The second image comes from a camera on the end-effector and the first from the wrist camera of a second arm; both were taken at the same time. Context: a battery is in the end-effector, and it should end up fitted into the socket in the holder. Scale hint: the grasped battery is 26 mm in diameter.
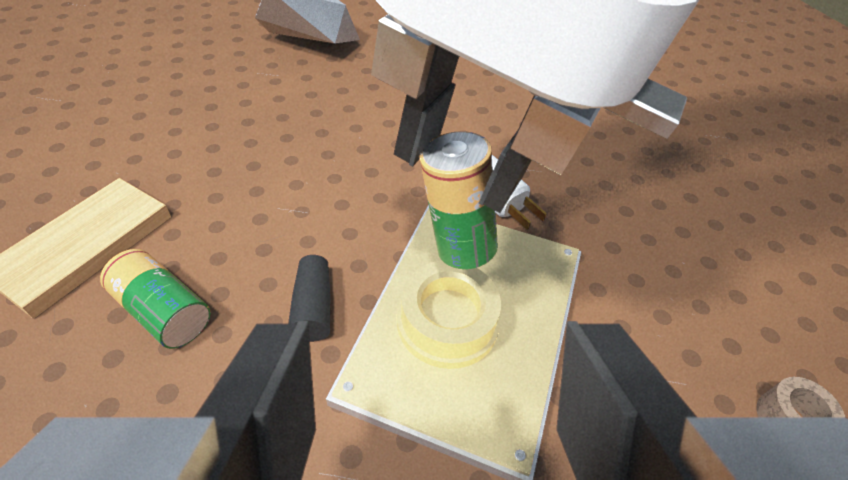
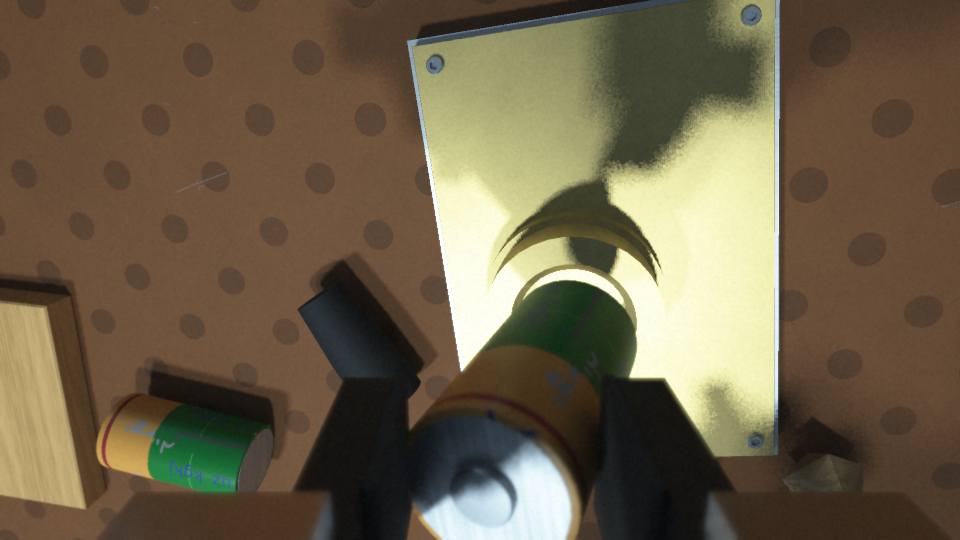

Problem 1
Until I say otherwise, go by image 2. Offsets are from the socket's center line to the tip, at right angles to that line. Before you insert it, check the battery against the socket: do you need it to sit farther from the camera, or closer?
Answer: Farther
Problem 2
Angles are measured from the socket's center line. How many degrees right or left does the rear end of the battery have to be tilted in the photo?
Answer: 12° right.
